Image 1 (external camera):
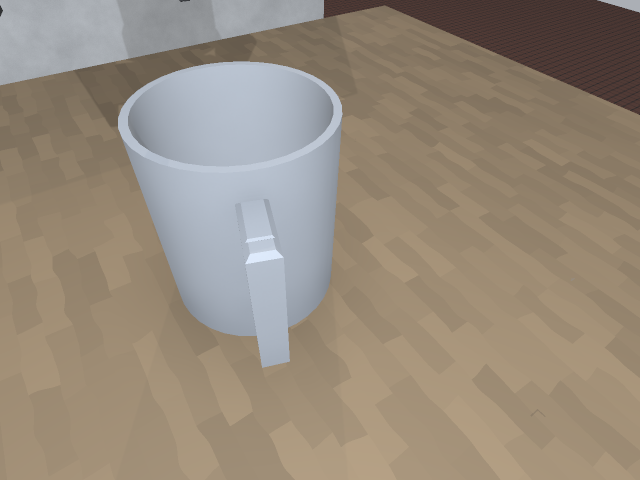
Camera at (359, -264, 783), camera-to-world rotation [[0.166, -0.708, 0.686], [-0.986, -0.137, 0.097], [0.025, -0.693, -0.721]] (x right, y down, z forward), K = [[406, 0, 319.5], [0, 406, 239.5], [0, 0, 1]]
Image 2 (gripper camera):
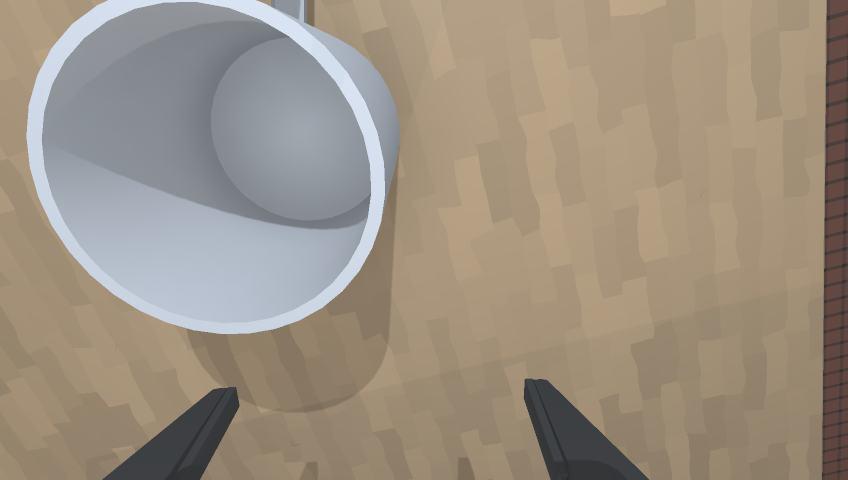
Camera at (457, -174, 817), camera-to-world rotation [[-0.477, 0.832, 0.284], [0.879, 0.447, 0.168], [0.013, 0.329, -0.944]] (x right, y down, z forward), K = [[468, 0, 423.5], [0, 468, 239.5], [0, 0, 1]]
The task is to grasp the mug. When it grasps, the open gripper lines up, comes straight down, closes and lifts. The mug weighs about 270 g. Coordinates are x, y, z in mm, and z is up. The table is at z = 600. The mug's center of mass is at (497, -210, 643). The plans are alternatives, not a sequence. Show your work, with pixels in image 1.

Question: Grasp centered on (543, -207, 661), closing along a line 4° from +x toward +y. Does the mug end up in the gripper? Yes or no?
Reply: Open fingertips: (253, 177) and (277, 111)
Their height above the table: 61 mm
Way in: clear.
The fingers overlap it by 41 mm from their tips.
Width at the pads: 3 mm
Once gripped, the pads press on it head-on.
Weight: about 270 g
Center of mass: (250, 222), 47 mm horizontally from the middle of where it's gripped
The pads can hold that.
Answer: Yes

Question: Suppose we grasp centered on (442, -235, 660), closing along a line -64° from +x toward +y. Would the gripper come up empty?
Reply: Open fingertips: (179, 321) and (353, 282)
Their height above the table: 60 mm
Way in: clear.
The fingers overlap it by 29 mm from their tips.
Width at the pads: 11 mm
Once gripped, the pads press on it head-on.
Weight: about 270 g
Center of mass: (250, 222), 60 mm horizontally from the middle of where it's gripped
The pads can hold that.
Answer: No.

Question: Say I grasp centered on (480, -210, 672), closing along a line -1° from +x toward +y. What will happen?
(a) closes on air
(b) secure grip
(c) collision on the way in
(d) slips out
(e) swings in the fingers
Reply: Open fingertips: (201, 259) and (253, 158)
Their height above the table: 72 mm
Way in: clear.
The fingers overlap it by 30 mm from their tips.
Width at the pads: 3 mm
Once gripped, the pads press on it head-on.
Weight: about 270 g
Center of mass: (250, 222), 36 mm horizontally from the middle of where it's gripped
The pads can hold that.
Answer: b

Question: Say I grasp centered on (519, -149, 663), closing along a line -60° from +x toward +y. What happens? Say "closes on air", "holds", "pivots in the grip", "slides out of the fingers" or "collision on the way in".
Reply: Open fingertips: (75, 161) and (206, 139)
Their height above the table: 63 mm
Way in: a finger hits the mug at (196, 68).
Answer: collision on the way in
